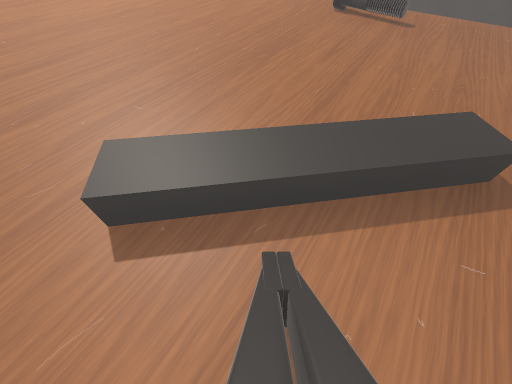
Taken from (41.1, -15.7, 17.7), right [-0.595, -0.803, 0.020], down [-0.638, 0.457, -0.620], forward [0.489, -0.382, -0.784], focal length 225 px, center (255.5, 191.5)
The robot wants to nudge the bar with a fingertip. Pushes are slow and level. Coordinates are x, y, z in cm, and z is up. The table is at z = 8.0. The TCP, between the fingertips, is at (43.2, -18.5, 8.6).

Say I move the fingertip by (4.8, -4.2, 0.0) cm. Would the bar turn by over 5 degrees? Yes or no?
Yes
